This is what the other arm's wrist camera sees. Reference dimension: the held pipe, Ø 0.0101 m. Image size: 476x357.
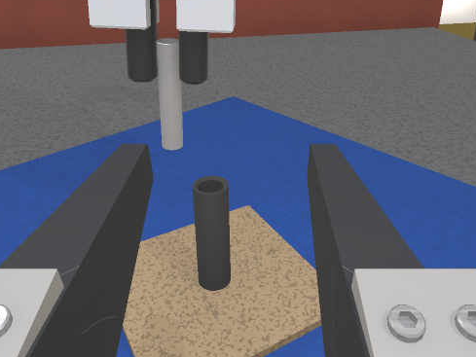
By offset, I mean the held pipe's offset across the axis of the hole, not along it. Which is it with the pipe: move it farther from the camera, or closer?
Move it closer to the camera, 38.9 mm.
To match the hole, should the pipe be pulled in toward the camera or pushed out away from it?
Pulled in
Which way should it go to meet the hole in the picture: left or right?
Right
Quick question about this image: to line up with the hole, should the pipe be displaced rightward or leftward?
It should be displaced rightward.
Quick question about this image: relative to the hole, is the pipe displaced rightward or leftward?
It's displaced leftward.
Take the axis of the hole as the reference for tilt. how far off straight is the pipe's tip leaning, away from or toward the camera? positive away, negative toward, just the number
+2°
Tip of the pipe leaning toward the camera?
No
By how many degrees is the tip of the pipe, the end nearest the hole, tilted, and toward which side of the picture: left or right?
2° to the left
